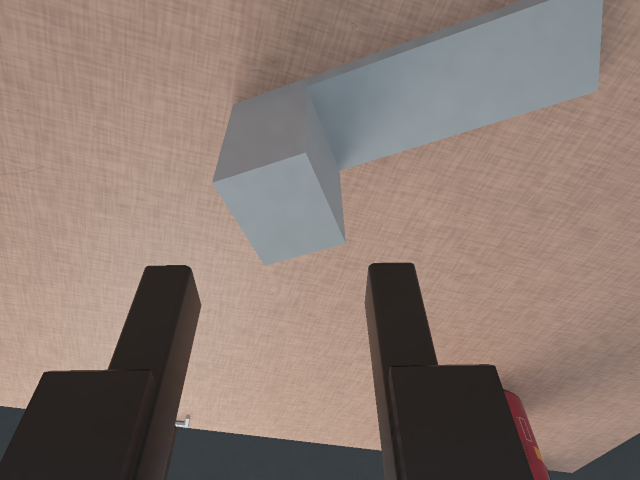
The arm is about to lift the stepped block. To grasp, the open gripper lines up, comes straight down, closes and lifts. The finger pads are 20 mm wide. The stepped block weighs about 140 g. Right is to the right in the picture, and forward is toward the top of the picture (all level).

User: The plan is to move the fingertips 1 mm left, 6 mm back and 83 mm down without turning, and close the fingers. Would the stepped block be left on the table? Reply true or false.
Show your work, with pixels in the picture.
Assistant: Open fingertips: (230, 156) and (345, 155)
Their height above the table: 20 mm
Way in: clear.
The fingers overlap it by 42 mm from their tips.
Width at the pads: 46 mm
Once gripped, the pads press on it about 5° from head-on.
Weight: about 140 g
Center of mass: (339, 142), 25 mm horizontally from the middle of where it's gripped
The pads can hold that.
Answer: false

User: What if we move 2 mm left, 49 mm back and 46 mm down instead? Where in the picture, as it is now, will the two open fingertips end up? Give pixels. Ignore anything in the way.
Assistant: (230, 283) and (344, 282)

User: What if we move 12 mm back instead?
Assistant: (203, 311) and (363, 309)

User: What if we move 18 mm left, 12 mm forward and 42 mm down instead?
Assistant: (160, 175) and (306, 174)

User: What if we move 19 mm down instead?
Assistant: (207, 243) and (360, 241)

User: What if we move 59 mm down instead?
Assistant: (223, 176) and (352, 175)

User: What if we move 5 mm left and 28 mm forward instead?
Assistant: (160, 214) and (355, 212)

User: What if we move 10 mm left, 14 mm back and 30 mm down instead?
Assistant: (192, 253) and (330, 251)

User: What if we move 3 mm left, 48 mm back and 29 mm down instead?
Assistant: (223, 310) and (345, 308)
